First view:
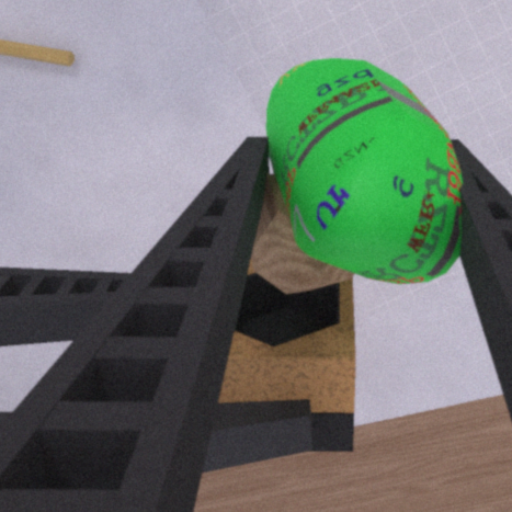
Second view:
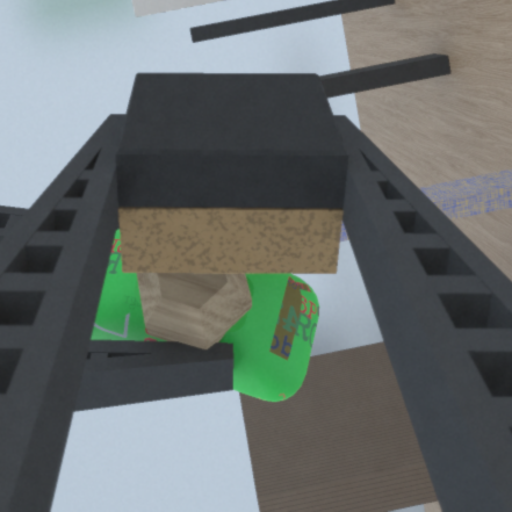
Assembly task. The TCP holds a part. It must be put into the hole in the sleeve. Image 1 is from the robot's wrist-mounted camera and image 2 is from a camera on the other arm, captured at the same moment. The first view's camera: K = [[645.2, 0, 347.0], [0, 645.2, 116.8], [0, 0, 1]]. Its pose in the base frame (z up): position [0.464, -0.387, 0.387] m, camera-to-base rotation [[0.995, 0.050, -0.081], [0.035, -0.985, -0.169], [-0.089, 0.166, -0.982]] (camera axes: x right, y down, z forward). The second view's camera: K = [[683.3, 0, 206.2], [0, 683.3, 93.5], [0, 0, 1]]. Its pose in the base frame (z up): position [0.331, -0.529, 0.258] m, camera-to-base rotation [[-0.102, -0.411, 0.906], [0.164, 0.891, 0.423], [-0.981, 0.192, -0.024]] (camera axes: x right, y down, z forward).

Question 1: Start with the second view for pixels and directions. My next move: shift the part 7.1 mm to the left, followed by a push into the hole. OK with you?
No. That move goes the wrong way. Swing the part's rear end 32.8° nearer to the camera, pivoting on its tip. Twist it 17.8° clockwise, as seen from its rear end. Shift the part 7.1 mm to the right. Then slide it straight in.
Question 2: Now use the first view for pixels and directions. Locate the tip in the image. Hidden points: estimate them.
(279, 268)
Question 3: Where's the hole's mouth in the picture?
(280, 301)
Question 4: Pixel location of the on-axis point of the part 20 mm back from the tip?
(333, 192)
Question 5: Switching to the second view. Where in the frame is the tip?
(190, 271)
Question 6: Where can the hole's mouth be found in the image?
(227, 219)
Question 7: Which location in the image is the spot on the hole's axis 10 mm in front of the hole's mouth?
(226, 261)
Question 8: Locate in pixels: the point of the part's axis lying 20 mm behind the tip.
(195, 300)
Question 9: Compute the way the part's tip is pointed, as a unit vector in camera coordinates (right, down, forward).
[-0.03, -0.54, -0.84]
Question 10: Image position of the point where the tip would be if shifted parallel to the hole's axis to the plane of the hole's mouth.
(190, 217)
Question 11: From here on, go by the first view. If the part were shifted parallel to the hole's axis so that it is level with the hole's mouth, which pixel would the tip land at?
(280, 321)
